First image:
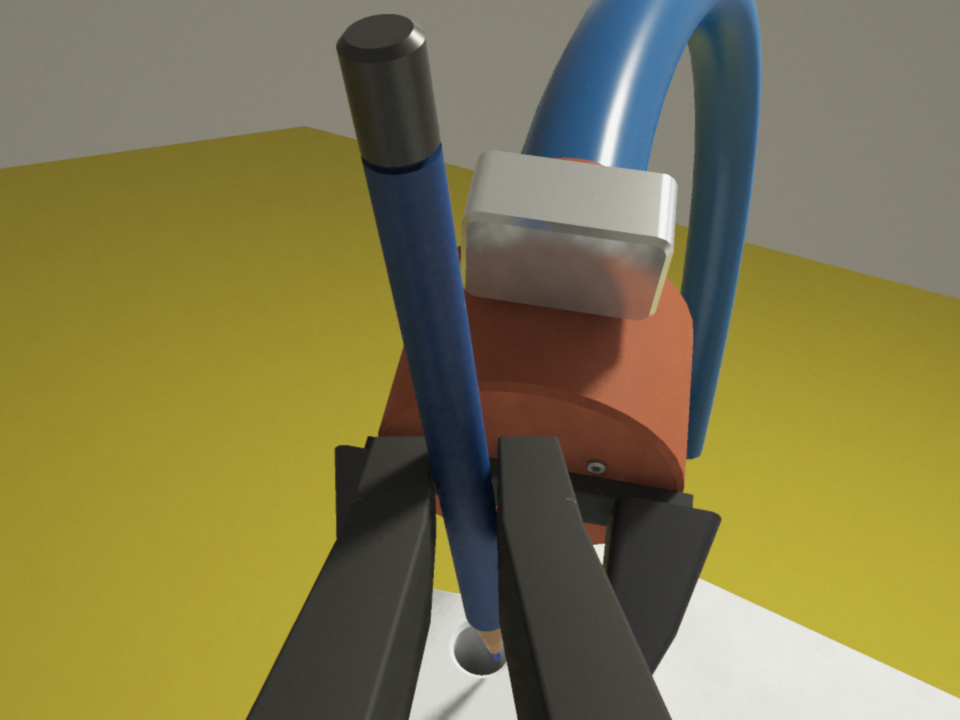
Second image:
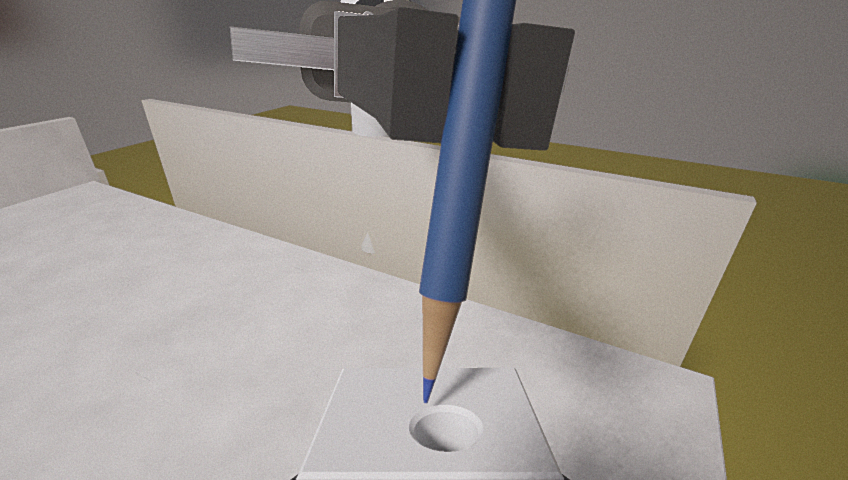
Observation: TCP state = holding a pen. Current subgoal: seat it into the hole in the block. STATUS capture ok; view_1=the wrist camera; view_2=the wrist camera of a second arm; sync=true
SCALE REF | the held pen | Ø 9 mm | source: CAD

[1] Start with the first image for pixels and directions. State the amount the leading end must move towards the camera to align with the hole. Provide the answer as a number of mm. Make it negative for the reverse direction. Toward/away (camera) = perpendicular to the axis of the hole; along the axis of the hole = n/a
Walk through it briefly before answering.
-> The first image: leading end at (497, 659), hole at (481, 647)
The second image: leading end at (425, 402), hole at (445, 426)
Let g be the gap along the axis, d the offset away from the first image's camera, and s the offset to the right in the first image
s ≈ 3.7 mm
In the first image it looks -1.8 mm out along the axis: 0.48 g + 0.88 d - 0.02 s = -1.8
In the second image it looks 4.1 mm out along the axis: 0.82 g - 0.57 d - 0.04 s = 4.1
Solving: g = 2.8 mm, d = -3.5 mm
Final answer: -3.5
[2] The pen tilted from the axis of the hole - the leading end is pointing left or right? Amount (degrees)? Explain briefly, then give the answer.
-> Leading end at (497, 659)
50 mm back along its center line: (472, 529)
If it were straight, that would be at (521, 518)
The difference has a component of 46.2 px left
At about 5.84 px/mm, that's 46.2 / 5.84 = 7.9 mm
Its back end leans asin(7.9 / 50) = 9° that way, so its leading end points right
Final answer: Right, 9°
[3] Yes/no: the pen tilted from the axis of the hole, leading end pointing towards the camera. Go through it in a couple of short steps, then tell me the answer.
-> Leading end at (497, 659)
50 mm back along its center line: (472, 529)
If it were straight, that would be at (521, 518)
The difference has a component of 16.0 px towards the camera
At about 4.8 px/mm, that's 16.0 / 4.8 = 3.3 mm
Its back end leans asin(3.3 / 50) = 4° that way, so its leading end points away from the camera
Final answer: No
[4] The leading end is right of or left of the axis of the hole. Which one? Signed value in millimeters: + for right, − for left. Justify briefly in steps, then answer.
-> Leading end at (497, 659), hole at (481, 647)
Gap along the axis ≈ 2.8 mm
Pushed straight in, it lands at (496, 665)
Its miss has a component of 17.4 px right
Scale that way ≈ 4.68 px/mm
Offset = 17.4 / 4.68 = 3.7 mm
Final answer: 3.7
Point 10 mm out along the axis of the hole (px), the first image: (484, 623)
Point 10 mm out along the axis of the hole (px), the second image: (445, 377)
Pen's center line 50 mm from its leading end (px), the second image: (467, 140)
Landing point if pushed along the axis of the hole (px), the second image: (425, 415)
